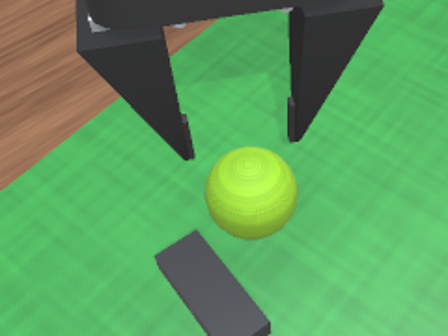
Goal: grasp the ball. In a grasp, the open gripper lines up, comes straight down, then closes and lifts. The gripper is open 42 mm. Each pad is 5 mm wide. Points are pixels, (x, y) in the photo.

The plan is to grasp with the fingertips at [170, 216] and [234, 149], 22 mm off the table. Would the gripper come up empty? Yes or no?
Yes
